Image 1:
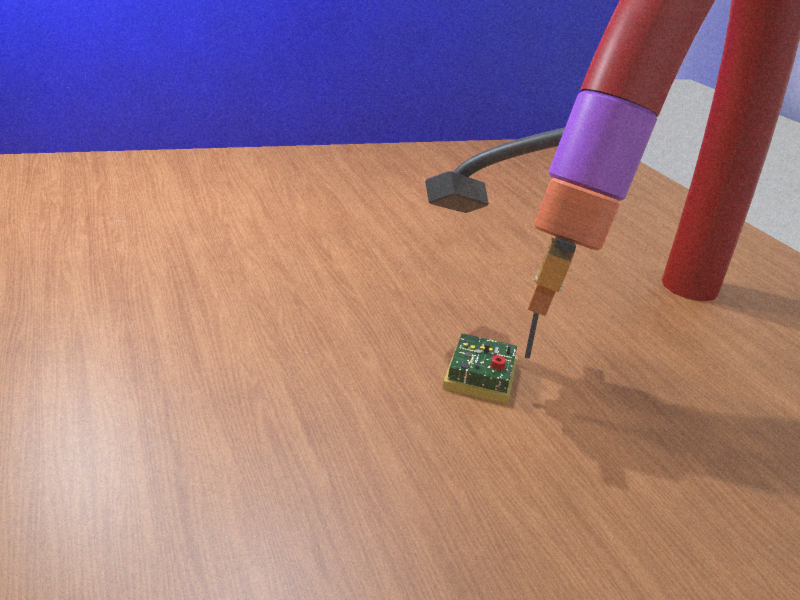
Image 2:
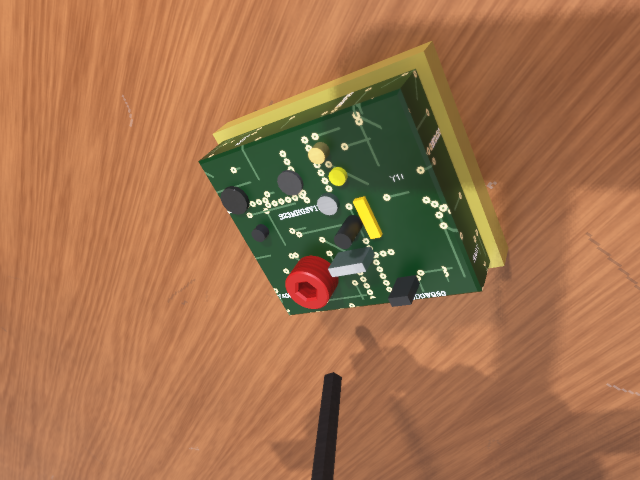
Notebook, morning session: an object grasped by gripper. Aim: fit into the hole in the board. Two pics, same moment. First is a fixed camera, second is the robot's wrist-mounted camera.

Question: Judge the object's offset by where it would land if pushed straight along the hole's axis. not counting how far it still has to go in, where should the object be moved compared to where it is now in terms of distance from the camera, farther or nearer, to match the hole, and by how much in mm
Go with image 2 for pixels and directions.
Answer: nearer, 16 mm

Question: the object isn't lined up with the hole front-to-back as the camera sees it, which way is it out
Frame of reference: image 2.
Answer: back, away from the camera

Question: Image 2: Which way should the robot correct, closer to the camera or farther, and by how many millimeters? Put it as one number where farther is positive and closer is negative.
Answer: -16 mm

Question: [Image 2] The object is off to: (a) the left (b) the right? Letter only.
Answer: b

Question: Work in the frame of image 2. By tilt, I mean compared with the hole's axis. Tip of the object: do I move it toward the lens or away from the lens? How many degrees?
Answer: Toward the lens, 16°

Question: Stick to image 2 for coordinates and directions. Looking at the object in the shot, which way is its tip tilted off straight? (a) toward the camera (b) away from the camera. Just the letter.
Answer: b

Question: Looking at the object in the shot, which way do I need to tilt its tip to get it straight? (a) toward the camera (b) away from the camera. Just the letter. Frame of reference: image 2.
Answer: a

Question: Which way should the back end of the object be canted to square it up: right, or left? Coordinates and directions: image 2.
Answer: It should be canted left.
